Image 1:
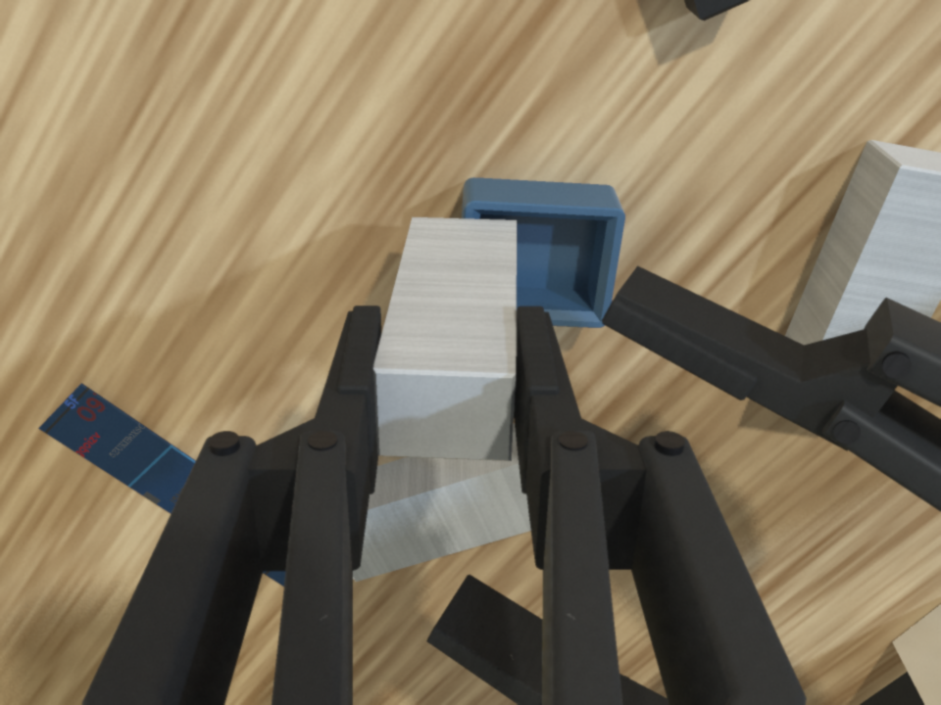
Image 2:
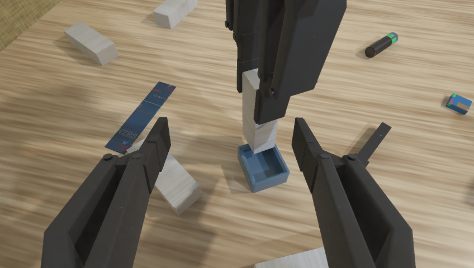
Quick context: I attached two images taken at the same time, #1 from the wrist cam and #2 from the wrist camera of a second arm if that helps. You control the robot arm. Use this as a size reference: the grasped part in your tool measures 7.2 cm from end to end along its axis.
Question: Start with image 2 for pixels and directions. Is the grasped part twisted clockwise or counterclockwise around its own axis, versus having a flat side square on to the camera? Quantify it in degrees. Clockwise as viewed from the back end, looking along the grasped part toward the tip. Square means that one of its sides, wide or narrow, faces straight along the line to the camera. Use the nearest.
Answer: Counterclockwise, 28 degrees
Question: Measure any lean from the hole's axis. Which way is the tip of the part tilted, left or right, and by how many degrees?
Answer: Right, 2 degrees
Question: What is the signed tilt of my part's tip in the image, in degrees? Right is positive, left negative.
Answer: 2°
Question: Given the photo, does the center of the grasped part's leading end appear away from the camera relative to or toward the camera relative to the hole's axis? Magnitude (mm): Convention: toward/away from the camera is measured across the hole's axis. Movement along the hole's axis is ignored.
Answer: Away, 18.7 mm
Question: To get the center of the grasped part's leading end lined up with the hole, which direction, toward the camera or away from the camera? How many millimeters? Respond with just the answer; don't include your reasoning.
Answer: Toward, 18.7 mm
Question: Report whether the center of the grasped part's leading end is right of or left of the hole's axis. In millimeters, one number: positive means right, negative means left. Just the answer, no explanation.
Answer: -6.7
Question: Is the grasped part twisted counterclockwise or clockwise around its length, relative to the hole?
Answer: Counterclockwise
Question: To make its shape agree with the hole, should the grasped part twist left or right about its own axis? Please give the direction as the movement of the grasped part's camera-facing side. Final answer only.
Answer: Left
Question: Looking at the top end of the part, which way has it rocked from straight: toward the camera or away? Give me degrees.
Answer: Away from the camera, 3°
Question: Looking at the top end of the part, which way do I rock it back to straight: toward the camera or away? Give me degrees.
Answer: Toward the camera, 3°
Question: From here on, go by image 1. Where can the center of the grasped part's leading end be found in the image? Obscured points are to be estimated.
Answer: (464, 254)
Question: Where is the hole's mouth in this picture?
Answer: (539, 267)
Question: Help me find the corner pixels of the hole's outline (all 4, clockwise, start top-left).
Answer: (480, 217), (608, 223), (594, 315), (473, 309)
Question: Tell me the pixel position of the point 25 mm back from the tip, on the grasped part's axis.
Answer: (458, 300)
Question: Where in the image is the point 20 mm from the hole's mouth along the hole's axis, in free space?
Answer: (546, 305)
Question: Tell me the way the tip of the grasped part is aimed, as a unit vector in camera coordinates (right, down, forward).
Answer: [0.05, -0.52, 0.86]
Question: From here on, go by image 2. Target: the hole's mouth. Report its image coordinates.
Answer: (262, 159)
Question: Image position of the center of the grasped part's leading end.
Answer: (258, 140)
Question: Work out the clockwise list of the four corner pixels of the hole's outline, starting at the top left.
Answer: (242, 148), (269, 140), (284, 170), (255, 180)
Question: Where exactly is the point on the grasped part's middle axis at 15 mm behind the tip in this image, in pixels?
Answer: (258, 129)
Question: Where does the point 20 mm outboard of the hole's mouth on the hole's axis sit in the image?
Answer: (264, 147)
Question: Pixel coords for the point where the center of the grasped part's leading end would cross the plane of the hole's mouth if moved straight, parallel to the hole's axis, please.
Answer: (257, 140)
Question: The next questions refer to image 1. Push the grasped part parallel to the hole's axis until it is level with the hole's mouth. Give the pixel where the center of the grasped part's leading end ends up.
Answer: (463, 252)
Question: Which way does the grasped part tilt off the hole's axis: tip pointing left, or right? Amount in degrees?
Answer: Right, 4 degrees
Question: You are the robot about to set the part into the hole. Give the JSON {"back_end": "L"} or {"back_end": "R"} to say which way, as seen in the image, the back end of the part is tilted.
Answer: {"back_end": "L"}
